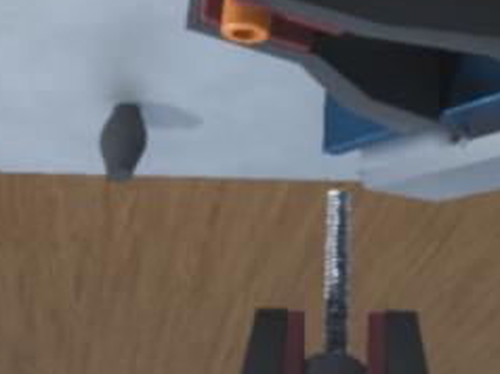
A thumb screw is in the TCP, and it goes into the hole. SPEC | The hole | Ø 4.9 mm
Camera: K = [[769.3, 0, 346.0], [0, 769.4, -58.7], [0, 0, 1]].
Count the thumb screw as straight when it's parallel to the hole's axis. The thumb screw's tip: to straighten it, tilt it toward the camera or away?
Toward, by 10.1°.
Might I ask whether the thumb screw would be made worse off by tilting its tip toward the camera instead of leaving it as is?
No
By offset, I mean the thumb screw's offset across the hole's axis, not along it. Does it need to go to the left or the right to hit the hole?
left
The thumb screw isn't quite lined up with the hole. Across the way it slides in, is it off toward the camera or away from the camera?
away
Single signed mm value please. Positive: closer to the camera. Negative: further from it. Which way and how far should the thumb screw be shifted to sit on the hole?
11.5
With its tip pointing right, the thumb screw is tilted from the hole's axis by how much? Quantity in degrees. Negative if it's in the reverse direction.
0.8
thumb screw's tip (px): (339, 193)
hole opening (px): (245, 34)
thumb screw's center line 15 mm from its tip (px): (337, 286)
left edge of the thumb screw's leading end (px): (328, 193)
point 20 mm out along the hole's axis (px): (235, 151)
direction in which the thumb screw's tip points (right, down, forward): [0.02, -0.77, 0.63]
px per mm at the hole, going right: 5.8
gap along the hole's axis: 23.8 mm
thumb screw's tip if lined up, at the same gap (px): (233, 175)
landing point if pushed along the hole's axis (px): (342, 62)
